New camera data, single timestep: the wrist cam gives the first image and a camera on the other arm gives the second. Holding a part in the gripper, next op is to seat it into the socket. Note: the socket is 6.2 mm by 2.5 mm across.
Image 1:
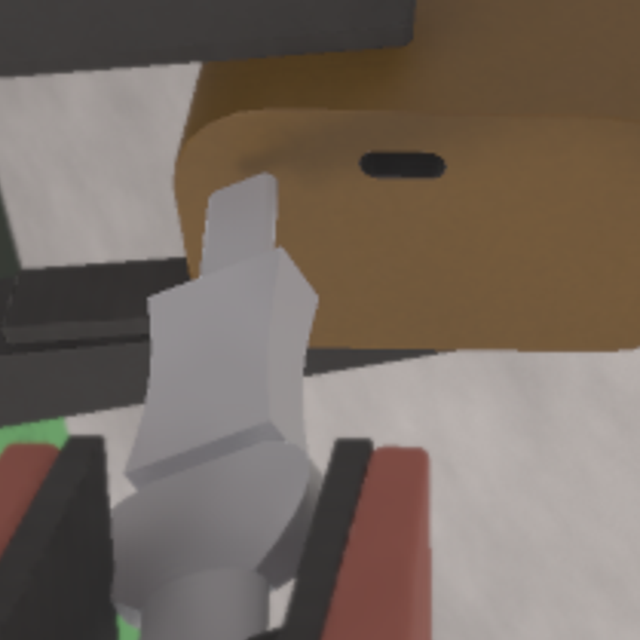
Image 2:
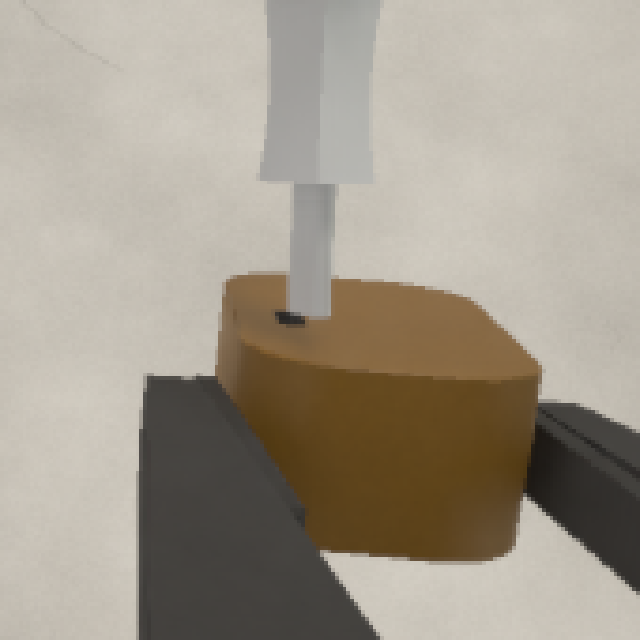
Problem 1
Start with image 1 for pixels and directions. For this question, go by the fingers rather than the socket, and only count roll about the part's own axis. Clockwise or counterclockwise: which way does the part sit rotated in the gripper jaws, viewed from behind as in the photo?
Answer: Counterclockwise

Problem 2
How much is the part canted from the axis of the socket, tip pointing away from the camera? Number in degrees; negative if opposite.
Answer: 5

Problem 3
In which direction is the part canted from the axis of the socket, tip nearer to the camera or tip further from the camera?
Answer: further

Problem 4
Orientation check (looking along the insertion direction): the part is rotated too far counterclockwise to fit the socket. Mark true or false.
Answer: True

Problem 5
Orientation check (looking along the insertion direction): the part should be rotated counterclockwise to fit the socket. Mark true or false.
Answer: False

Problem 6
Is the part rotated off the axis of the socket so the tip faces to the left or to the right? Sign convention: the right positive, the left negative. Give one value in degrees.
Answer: -5

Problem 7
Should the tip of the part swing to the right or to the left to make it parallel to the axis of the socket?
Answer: right
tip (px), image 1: x=243, y=190
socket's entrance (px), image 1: x=402, y=165
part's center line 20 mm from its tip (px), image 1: x=225, y=394
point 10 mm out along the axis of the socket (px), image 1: x=388, y=265
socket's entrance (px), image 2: x=290, y=318
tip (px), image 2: x=308, y=314
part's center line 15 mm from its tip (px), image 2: x=316, y=136
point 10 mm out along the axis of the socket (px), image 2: x=302, y=210
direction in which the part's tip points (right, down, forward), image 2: [-0.02, 0.99, 0.13]
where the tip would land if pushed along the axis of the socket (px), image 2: x=304, y=346
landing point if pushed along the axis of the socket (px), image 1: x=249, y=163
